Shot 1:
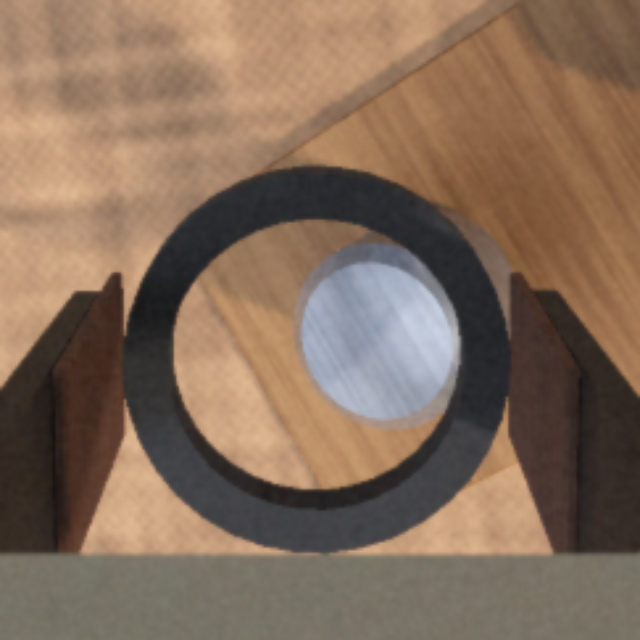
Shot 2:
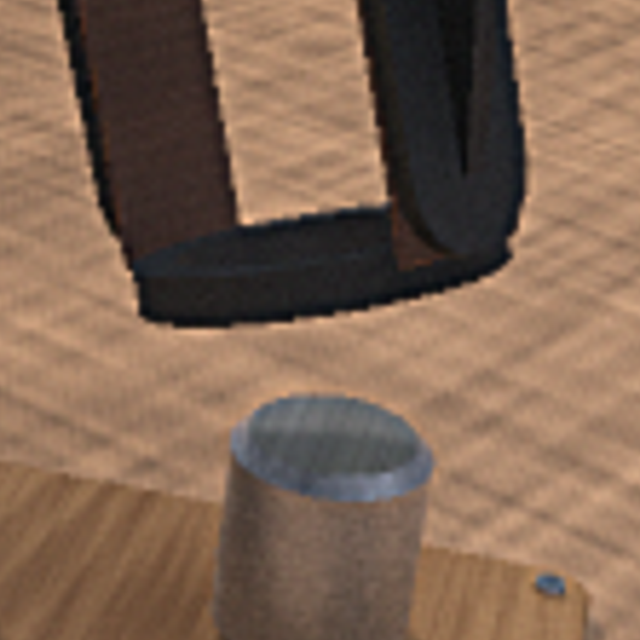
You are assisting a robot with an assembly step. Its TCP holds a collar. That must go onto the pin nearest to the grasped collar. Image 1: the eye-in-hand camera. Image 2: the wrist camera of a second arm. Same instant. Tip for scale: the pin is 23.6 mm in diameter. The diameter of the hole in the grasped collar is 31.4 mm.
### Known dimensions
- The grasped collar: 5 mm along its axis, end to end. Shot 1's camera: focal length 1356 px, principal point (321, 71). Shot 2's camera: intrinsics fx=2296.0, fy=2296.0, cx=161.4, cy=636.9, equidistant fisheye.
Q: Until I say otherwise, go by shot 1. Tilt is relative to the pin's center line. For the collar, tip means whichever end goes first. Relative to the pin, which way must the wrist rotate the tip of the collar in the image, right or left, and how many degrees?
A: Right, 22 degrees

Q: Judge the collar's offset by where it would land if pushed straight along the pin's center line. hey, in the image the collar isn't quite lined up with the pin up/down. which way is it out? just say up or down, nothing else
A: up

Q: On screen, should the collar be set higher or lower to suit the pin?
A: lower

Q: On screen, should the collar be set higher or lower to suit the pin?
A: lower
